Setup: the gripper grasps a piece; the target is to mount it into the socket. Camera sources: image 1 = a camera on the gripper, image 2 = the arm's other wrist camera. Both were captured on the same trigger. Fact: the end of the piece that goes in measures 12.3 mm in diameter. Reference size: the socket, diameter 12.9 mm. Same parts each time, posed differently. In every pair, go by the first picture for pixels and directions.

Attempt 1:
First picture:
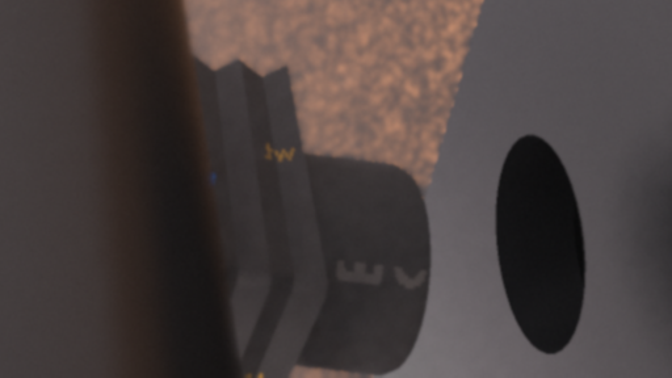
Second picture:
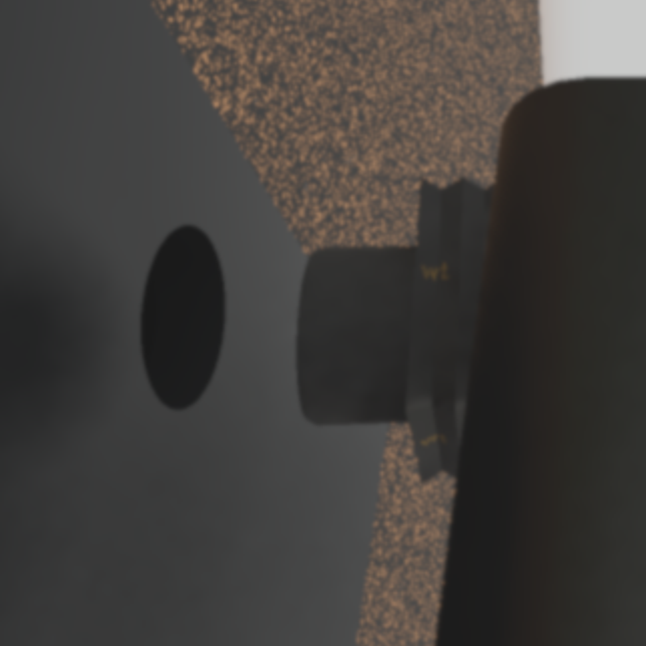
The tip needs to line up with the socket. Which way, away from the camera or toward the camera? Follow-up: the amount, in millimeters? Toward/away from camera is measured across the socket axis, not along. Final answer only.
away, 1.0 mm
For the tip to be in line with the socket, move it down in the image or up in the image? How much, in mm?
up, 1.3 mm
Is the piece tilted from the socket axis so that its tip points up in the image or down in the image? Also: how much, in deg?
down, 8°

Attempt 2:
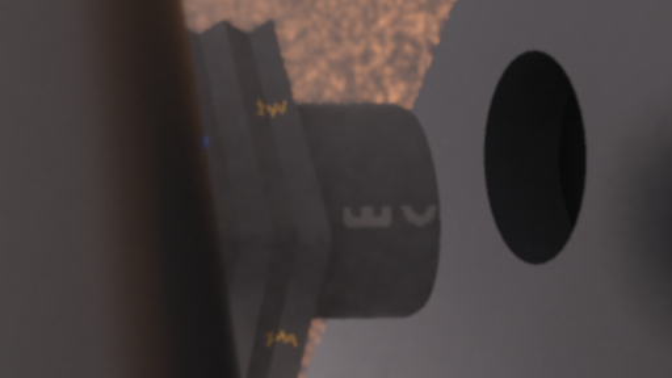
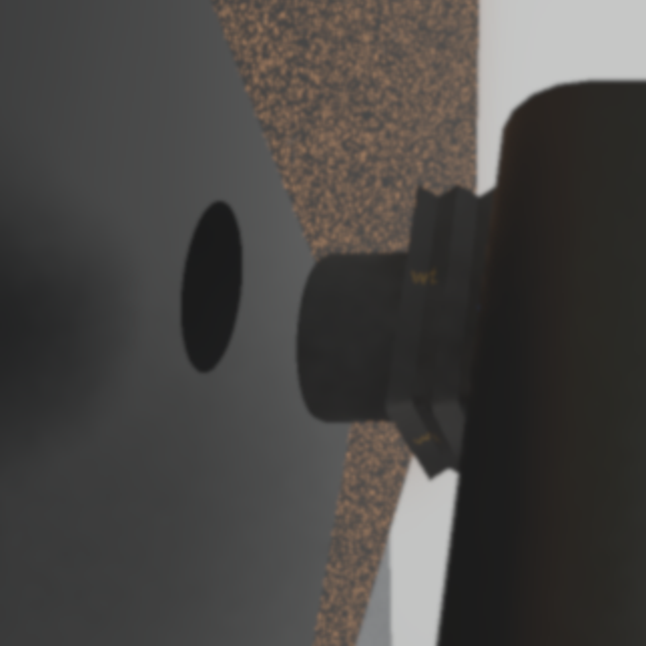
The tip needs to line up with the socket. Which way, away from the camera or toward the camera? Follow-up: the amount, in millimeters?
away, 2.4 mm
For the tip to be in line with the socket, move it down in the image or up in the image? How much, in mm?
up, 3.3 mm
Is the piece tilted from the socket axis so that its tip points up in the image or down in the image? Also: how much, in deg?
up, 3°

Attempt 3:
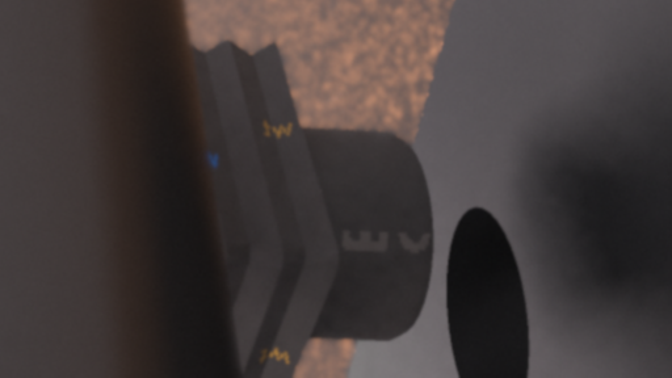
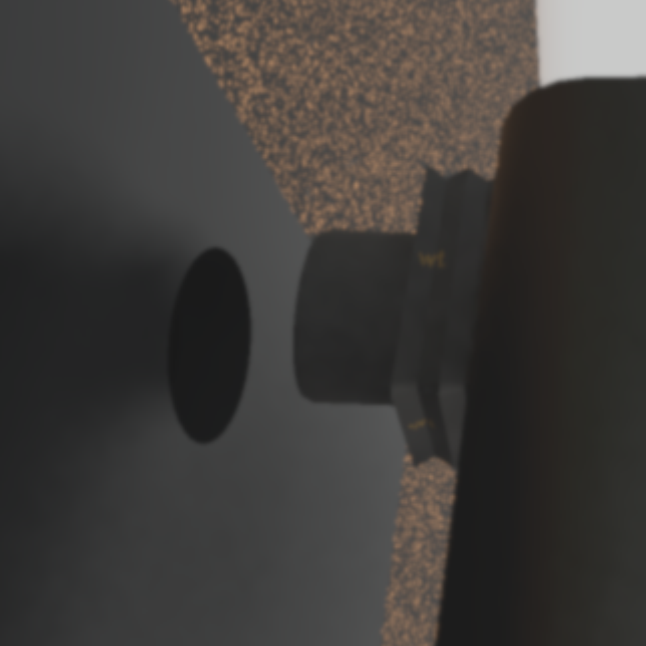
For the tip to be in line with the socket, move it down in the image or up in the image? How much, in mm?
down, 4.9 mm
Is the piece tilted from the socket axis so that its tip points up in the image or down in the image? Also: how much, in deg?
down, 3°

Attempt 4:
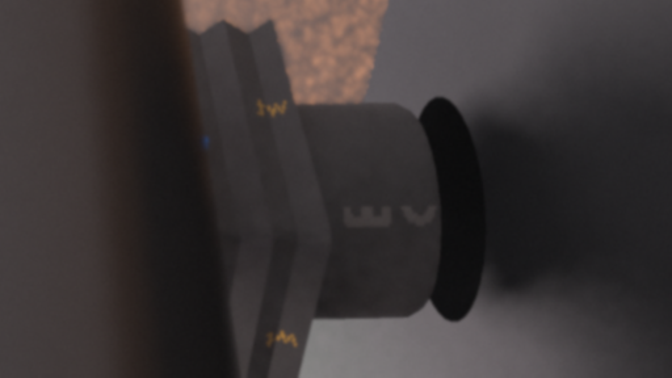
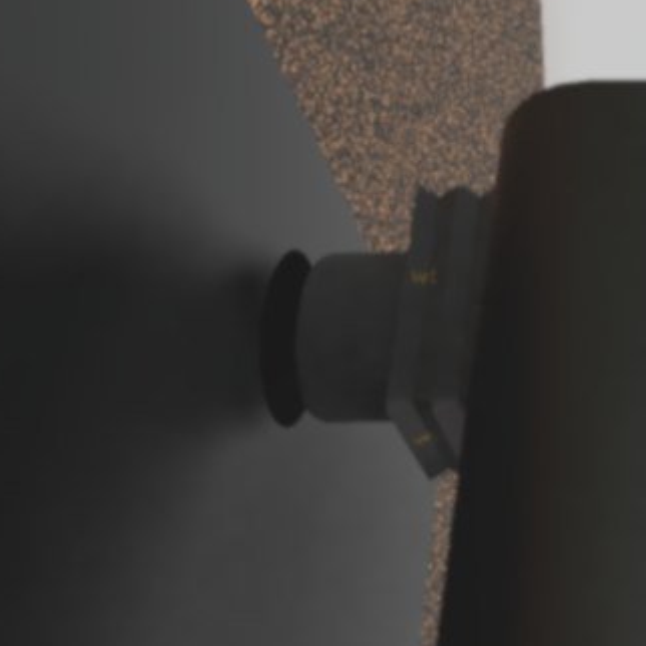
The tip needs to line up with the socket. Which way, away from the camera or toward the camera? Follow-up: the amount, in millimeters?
0.0 mm
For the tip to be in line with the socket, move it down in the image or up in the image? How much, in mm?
0.0 mm
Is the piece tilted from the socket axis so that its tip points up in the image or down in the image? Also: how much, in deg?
0°

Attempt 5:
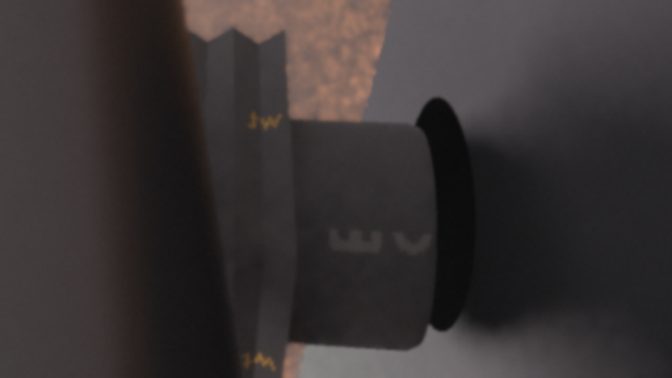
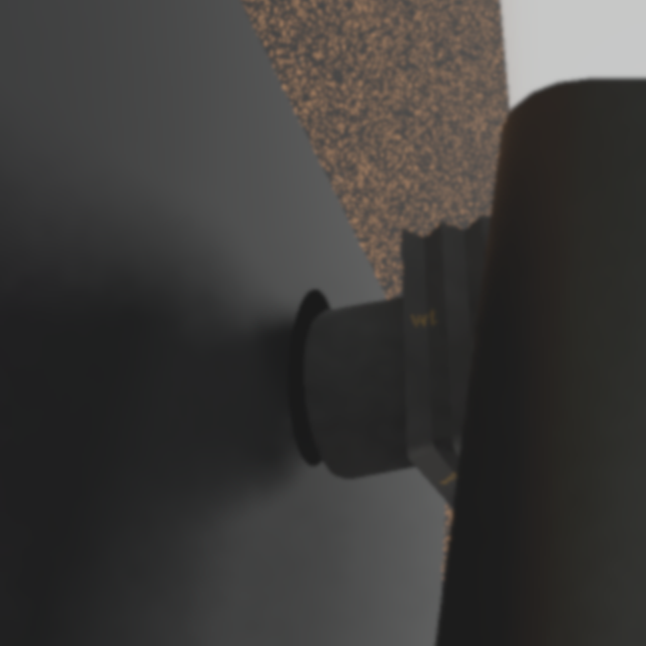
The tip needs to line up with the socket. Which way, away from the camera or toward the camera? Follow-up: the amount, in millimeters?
away, 0.9 mm
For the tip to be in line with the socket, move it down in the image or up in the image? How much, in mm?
up, 1.3 mm
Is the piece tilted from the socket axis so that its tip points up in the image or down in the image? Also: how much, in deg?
down, 1°
